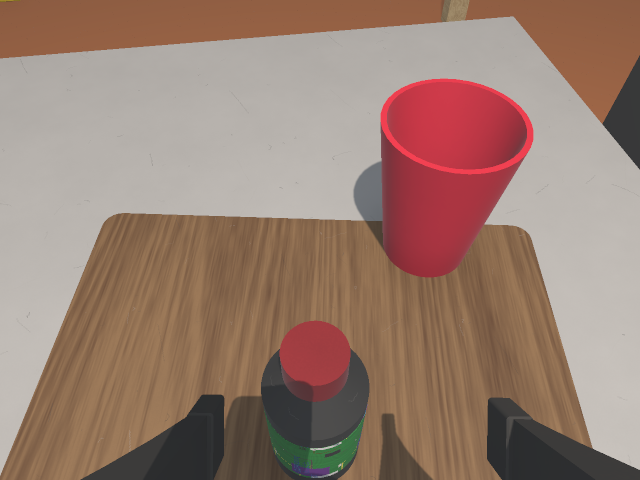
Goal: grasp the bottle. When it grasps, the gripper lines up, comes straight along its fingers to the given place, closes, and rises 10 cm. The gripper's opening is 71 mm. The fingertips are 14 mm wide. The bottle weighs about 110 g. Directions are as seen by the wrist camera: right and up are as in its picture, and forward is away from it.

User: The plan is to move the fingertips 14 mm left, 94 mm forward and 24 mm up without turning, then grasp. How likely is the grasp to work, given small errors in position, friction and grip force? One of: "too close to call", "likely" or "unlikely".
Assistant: unlikely
